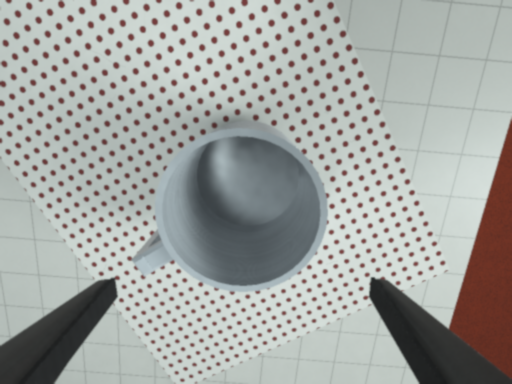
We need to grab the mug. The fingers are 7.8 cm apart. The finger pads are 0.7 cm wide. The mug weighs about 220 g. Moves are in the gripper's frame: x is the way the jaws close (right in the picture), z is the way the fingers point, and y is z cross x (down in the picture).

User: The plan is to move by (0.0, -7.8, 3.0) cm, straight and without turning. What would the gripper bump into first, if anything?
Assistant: Nothing

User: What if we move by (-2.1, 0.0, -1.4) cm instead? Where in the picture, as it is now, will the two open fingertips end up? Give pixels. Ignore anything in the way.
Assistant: (16, 316) and (308, 316)

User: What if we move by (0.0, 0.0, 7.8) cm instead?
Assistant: (180, 208) and (320, 207)

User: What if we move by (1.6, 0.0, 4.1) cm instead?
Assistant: (194, 233) and (372, 233)

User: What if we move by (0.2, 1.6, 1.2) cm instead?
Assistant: (142, 306) and (358, 306)
